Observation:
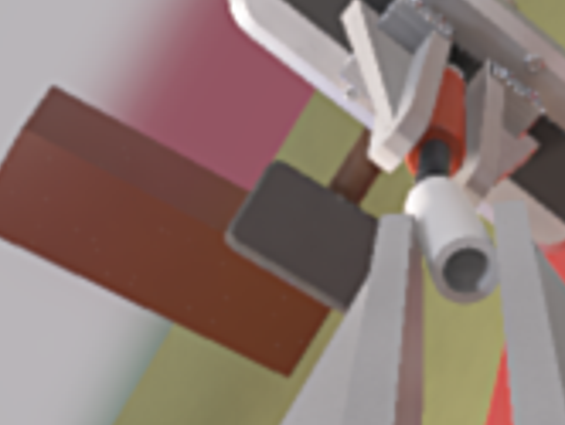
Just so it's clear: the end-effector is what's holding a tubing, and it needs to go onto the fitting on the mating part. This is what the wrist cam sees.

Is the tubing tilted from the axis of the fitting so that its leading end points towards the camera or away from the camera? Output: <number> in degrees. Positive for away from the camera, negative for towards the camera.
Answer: -1
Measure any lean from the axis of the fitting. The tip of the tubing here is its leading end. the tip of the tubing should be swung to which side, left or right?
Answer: right
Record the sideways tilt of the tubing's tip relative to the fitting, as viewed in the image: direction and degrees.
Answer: Left, 10°
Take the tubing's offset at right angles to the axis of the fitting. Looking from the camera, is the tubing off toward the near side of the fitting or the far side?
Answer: Near side
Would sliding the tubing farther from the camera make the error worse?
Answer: No
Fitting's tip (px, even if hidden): (431, 193)
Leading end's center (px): (437, 205)
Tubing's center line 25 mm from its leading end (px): (462, 260)
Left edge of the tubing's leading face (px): (406, 204)
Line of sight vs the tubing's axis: 20 degrees
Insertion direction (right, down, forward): [0.01, -0.29, 0.96]
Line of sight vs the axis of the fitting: 16 degrees
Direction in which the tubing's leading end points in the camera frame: [-0.15, -0.32, 0.94]
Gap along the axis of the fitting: 13.4 mm
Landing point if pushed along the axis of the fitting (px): (439, 183)
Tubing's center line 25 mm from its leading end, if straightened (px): (433, 256)
